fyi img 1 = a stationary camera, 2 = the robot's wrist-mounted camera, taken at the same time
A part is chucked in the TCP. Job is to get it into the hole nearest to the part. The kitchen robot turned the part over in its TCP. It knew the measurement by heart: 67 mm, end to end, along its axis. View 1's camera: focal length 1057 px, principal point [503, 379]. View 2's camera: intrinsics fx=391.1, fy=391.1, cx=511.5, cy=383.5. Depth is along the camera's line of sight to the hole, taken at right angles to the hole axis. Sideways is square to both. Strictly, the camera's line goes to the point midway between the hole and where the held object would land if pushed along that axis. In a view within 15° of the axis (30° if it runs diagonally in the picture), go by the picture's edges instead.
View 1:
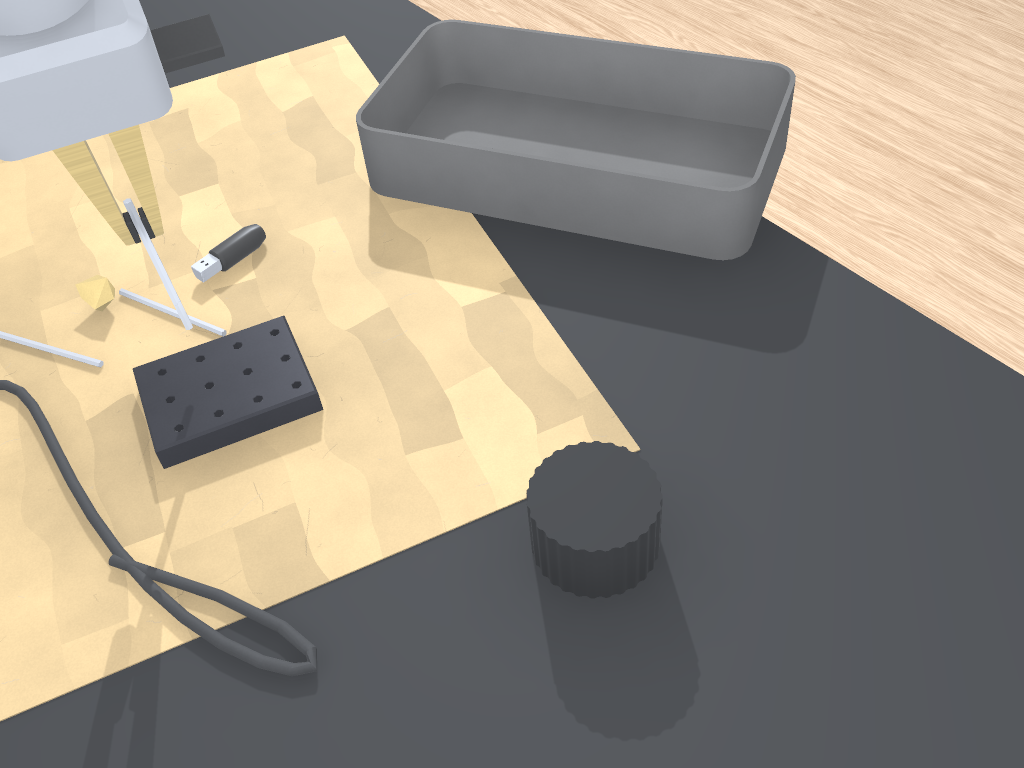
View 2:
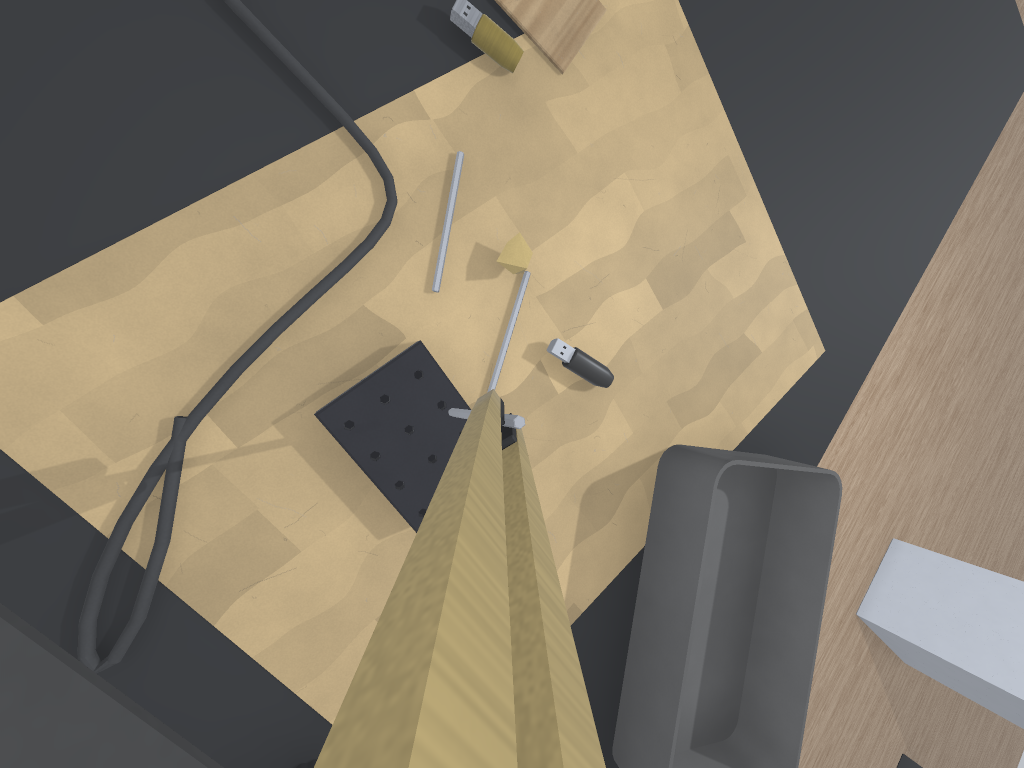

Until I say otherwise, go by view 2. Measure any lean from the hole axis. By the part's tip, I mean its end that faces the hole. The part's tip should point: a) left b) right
b

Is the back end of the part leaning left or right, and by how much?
Right, 2°

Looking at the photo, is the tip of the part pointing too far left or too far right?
It's pointing too far left.

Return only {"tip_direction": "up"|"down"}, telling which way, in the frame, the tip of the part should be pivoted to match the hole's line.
{"tip_direction": "up"}

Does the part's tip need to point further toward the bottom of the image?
No

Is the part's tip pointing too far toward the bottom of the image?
Yes

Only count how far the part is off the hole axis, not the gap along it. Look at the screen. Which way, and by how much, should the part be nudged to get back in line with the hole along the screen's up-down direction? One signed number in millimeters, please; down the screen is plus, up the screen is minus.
-0.8 mm

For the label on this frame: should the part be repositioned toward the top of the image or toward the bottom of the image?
Top
